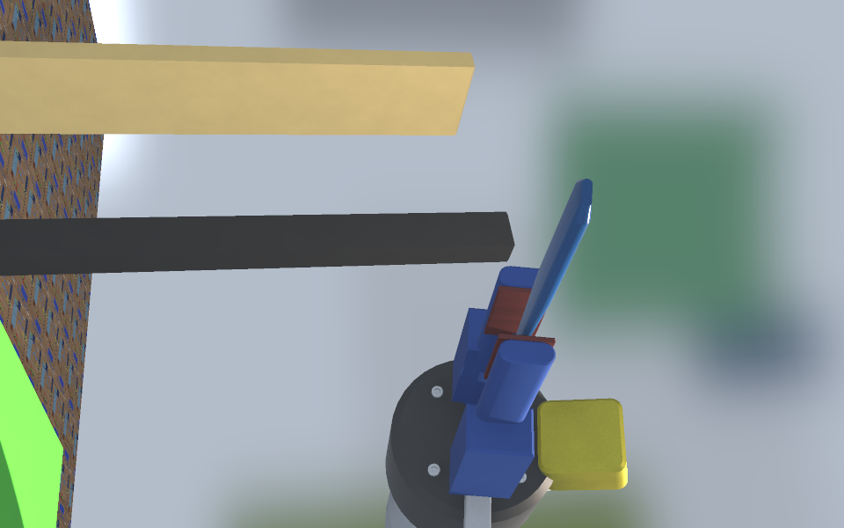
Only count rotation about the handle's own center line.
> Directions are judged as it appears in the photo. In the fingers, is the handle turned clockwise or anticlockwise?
clockwise
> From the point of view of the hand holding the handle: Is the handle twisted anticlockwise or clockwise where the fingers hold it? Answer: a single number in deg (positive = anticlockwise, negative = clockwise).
5
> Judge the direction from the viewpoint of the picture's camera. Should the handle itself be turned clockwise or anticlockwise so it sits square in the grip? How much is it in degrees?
anticlockwise, 5 deg
